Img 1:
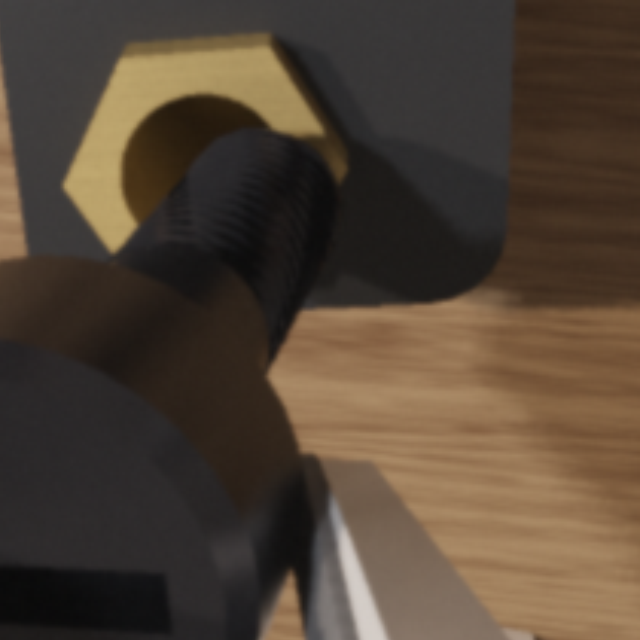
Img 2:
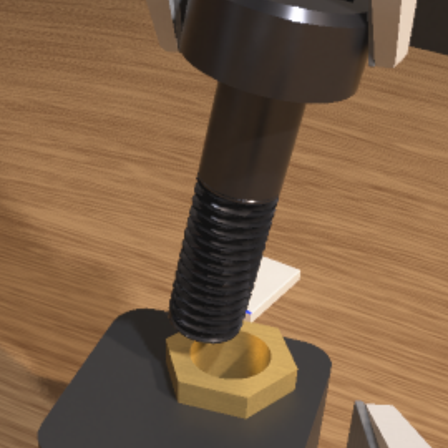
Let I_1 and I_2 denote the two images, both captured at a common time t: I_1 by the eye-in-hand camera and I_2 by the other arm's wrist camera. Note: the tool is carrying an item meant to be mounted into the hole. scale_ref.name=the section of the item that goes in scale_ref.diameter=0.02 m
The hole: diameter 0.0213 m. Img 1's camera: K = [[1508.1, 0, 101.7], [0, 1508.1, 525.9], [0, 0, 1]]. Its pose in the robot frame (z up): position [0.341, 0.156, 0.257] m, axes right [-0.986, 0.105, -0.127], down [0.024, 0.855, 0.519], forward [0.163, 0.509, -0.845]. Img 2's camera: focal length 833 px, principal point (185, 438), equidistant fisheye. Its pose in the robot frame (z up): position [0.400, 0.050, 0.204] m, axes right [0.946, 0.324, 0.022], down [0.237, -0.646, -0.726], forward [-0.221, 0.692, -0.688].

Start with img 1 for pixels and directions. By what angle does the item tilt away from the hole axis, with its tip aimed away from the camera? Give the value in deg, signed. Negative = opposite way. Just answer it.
0
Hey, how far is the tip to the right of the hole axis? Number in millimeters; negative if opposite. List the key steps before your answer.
Tip at (264, 206), hole at (203, 177)
Gap along the axis ≈ 7.8 mm
Pushed straight in, it lands at (266, 185)
Its miss has a component of 64.0 px to the right
Scale that way ≈ 7.94 px/mm
Offset = 64.0 / 7.94 = 8.1 mm
So: 8.1
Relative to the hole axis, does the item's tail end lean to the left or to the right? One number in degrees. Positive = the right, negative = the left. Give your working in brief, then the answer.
Tip at (264, 206)
50 mm back along its center line: (152, 367)
If it were straight, that would be at (245, 387)
The difference has a component of 95.0 px to the left
At about 10.67 px/mm, that's 95.0 / 10.67 = 8.9 mm
Its tail end leans asin(8.9 / 50) = 10° that way, so its tip points to the right
So: -10
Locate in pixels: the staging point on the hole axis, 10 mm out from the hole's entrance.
(197, 204)
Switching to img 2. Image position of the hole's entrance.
(230, 353)
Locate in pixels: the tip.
(204, 319)
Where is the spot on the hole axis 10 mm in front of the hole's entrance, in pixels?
(232, 322)
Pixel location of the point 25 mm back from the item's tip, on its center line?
(224, 242)
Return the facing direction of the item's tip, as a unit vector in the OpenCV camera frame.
[-0.17, 0.65, 0.74]
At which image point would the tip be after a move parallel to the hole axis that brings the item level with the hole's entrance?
(203, 343)
